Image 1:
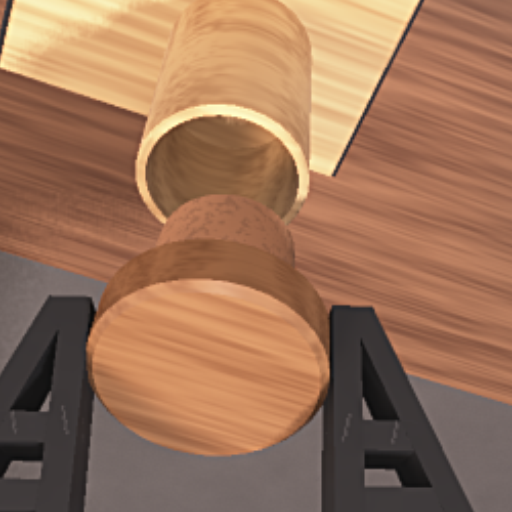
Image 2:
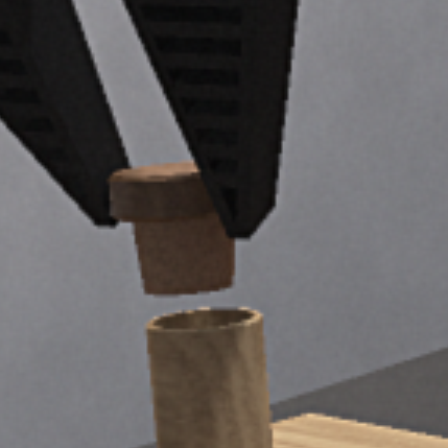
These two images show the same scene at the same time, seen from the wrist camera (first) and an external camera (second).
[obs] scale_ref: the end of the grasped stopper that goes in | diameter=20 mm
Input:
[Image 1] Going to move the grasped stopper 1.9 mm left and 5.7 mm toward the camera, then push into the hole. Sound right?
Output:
Yes. It's already straight, so go ahead.
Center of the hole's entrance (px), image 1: [222, 180]
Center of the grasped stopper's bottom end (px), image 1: [227, 249]
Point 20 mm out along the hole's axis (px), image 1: [208, 278]
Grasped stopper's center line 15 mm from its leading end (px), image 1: [214, 325]
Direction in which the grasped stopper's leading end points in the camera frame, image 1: [0.04, -0.58, 0.81]
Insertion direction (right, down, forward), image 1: [0.02, -0.61, 0.79]
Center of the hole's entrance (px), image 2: [203, 318]
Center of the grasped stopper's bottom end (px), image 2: [189, 288]
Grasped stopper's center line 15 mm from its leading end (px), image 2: [182, 213]
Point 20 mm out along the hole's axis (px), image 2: [194, 220]
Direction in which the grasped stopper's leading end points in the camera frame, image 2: [0.09, 0.98, 0.18]
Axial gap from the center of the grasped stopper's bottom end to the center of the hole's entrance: 7.4 mm
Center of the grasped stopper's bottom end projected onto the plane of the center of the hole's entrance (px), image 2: [192, 324]
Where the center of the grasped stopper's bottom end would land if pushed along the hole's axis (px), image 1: [231, 215]
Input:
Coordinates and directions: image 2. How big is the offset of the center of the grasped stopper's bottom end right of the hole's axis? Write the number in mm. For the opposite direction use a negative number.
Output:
-2.4
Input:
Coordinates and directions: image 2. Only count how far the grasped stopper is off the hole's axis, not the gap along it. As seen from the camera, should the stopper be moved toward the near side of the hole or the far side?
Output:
far
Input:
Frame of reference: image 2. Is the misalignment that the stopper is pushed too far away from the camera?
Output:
No
